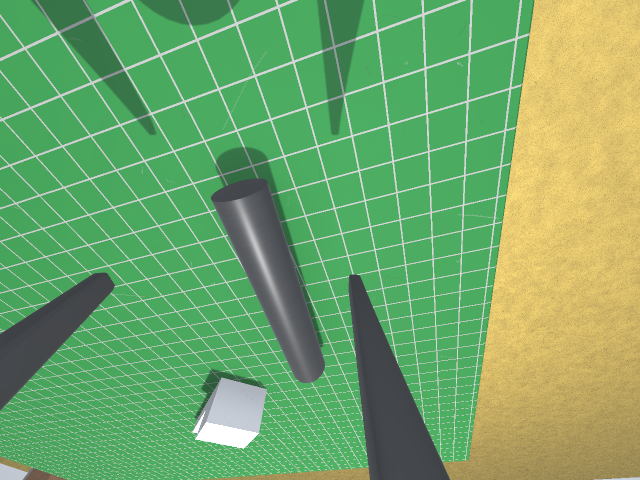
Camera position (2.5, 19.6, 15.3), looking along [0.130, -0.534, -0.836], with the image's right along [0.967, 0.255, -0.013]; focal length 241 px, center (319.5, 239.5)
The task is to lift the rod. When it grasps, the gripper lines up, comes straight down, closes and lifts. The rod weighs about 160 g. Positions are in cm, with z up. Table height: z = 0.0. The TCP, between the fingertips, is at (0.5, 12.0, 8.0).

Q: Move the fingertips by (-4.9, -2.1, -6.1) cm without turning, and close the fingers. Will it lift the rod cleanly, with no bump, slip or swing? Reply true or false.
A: false
